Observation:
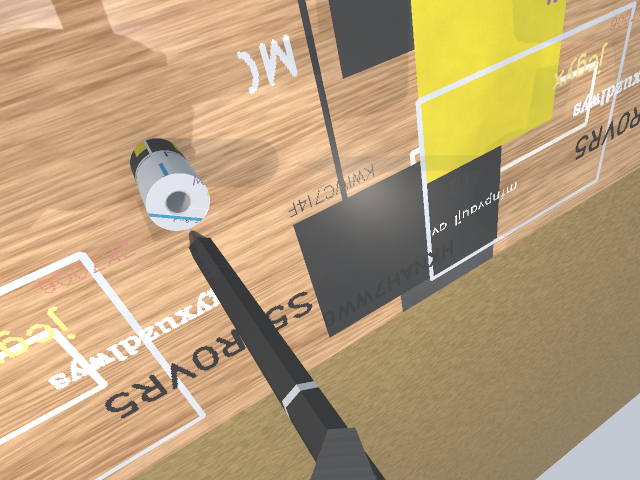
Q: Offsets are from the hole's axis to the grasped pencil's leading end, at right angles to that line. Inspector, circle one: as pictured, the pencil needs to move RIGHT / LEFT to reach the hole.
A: Right
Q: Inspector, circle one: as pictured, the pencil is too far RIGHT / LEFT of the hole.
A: Left
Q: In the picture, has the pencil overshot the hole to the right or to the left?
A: It has overshot to the left.
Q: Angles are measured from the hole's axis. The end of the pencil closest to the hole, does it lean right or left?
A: It leans left.
